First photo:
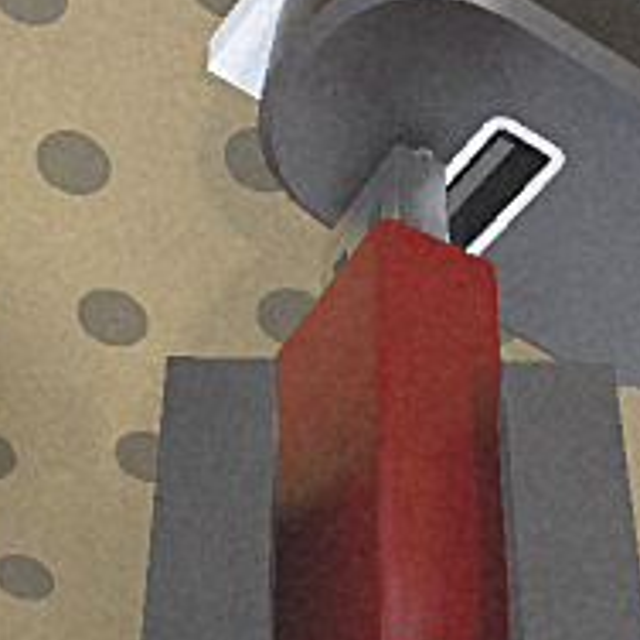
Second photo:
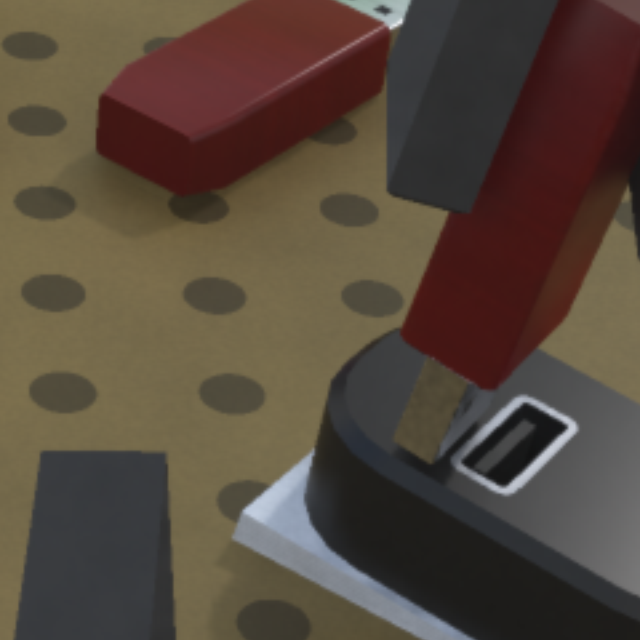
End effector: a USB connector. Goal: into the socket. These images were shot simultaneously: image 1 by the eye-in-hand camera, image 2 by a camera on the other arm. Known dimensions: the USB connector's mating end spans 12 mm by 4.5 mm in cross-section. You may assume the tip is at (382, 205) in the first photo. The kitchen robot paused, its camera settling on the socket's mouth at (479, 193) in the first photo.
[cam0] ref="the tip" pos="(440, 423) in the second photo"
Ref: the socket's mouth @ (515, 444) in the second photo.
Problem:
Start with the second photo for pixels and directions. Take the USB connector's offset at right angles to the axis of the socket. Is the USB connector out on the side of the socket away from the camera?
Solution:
No

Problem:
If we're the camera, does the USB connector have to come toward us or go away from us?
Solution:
away from us

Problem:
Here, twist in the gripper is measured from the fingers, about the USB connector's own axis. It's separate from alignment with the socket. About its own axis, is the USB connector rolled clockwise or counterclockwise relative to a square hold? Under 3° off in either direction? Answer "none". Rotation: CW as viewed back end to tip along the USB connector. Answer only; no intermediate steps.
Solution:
clockwise

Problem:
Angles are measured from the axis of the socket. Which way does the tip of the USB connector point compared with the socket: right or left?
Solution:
Left

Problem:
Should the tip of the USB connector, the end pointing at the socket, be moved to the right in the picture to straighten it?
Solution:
Yes

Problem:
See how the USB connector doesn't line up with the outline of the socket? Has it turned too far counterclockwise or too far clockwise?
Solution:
counterclockwise

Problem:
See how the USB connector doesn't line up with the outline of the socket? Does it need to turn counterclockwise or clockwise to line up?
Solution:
clockwise

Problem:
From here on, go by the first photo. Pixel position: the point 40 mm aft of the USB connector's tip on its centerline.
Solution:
(386, 601)

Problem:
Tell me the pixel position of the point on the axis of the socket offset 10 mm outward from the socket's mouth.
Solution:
(470, 276)

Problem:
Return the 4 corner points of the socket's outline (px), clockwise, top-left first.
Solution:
(500, 124), (554, 157), (460, 257), (407, 227)

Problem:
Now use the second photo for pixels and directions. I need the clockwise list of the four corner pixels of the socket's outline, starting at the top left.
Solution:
(458, 463), (524, 401), (570, 426), (504, 489)

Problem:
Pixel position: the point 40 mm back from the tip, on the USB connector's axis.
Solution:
(594, 75)

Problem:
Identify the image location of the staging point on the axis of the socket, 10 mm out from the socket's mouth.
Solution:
(540, 362)

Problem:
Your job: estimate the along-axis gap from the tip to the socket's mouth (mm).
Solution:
1.6 mm

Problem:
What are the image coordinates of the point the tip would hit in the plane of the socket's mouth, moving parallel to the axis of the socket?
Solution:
(437, 436)

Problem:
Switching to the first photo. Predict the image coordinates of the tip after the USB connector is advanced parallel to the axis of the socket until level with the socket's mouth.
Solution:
(384, 192)

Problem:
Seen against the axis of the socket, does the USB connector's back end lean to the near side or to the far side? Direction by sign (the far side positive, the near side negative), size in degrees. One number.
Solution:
+0.7
